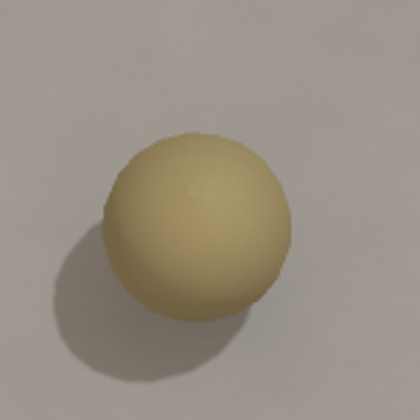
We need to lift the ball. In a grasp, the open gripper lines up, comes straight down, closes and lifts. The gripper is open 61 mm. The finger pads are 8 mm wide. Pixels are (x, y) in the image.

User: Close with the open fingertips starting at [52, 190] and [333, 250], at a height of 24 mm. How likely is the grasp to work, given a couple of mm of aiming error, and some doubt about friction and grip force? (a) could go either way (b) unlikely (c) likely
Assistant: c
